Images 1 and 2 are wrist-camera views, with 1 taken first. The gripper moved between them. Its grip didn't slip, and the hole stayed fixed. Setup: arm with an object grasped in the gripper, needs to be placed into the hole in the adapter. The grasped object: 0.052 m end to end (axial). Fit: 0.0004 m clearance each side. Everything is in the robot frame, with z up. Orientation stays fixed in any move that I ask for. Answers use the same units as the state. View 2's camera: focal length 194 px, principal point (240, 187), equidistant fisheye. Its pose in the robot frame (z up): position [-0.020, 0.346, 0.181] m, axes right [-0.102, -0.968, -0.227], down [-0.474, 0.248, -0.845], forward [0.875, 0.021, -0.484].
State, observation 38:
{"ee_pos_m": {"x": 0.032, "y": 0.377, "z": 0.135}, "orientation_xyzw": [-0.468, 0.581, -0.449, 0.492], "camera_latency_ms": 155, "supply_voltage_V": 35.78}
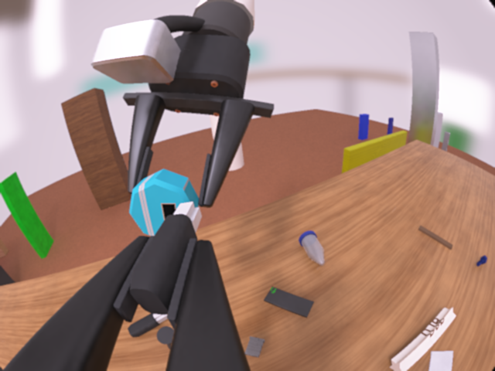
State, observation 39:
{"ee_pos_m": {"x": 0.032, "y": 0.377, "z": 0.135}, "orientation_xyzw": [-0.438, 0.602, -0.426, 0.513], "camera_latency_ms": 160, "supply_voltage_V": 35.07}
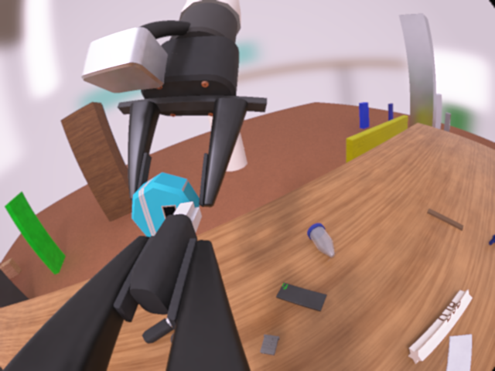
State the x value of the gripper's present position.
0.032 m
